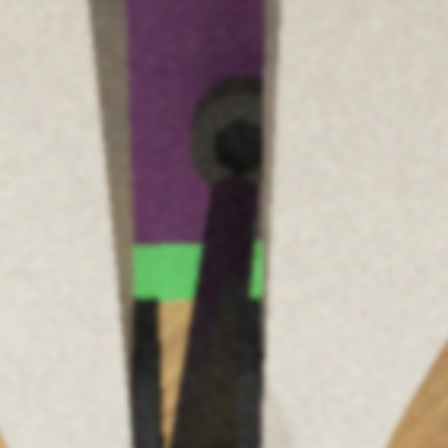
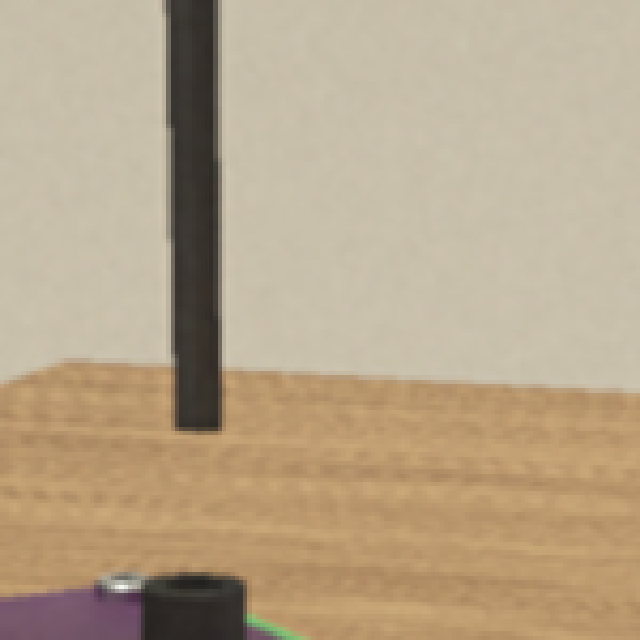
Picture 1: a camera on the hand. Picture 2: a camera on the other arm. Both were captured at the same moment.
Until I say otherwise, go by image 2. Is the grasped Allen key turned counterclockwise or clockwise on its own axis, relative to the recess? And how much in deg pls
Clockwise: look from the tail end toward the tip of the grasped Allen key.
Clockwise, 2.6°

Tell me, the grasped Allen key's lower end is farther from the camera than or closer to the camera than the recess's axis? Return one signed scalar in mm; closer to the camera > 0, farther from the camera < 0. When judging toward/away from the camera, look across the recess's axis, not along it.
0.1
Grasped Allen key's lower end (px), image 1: [235, 198]
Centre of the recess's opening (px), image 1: [241, 147]
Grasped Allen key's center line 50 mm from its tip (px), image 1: [205, 432]
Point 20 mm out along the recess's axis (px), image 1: [238, 220]
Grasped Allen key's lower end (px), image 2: [198, 429]
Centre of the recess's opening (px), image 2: [193, 584]
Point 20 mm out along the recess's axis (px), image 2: [191, 341]
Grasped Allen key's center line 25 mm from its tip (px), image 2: [193, 105]
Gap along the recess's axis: 13.0 mm
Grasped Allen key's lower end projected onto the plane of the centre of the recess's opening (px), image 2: [199, 584]
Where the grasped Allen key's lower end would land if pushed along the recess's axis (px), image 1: [237, 152]

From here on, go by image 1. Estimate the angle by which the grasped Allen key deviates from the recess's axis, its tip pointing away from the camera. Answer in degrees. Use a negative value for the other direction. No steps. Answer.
1.0

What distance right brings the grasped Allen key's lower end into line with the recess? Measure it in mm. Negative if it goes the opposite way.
0.3
